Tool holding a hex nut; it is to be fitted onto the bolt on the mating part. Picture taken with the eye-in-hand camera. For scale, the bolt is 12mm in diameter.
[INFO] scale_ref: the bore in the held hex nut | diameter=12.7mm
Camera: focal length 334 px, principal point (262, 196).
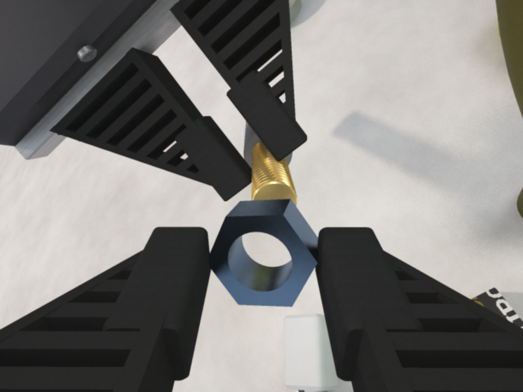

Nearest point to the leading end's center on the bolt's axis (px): (278, 231)
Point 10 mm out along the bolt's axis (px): (277, 222)
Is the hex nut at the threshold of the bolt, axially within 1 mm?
No
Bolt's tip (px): (274, 202)
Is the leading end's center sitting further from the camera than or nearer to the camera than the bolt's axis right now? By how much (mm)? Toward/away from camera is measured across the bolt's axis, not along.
2.3 mm further
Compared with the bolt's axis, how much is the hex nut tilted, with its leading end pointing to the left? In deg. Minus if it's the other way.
-13
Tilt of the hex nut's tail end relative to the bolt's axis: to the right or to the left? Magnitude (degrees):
13 degrees left
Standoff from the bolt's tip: 13.6 mm
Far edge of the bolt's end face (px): (276, 222)
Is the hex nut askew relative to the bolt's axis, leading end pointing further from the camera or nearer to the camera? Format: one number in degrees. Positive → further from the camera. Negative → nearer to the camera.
10
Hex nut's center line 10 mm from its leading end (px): (259, 262)
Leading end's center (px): (269, 240)
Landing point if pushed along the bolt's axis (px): (267, 211)
